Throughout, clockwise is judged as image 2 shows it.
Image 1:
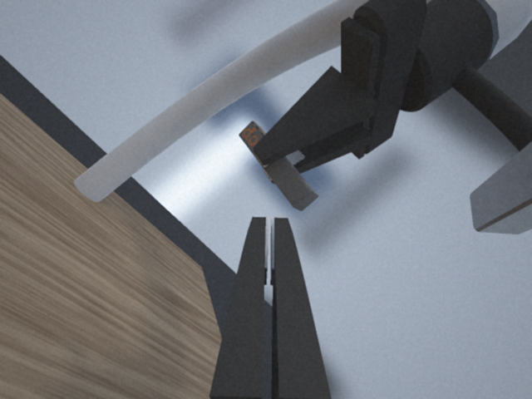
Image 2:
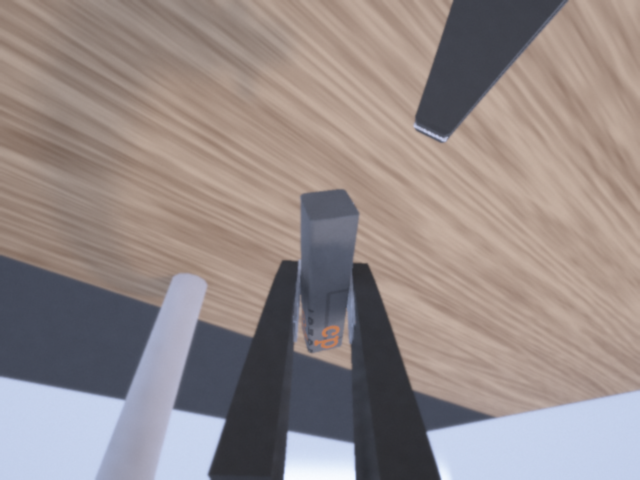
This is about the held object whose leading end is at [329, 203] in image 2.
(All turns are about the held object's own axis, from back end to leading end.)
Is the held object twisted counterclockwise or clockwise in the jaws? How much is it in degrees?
counterclockwise, 16 degrees
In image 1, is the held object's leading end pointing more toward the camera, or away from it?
toward
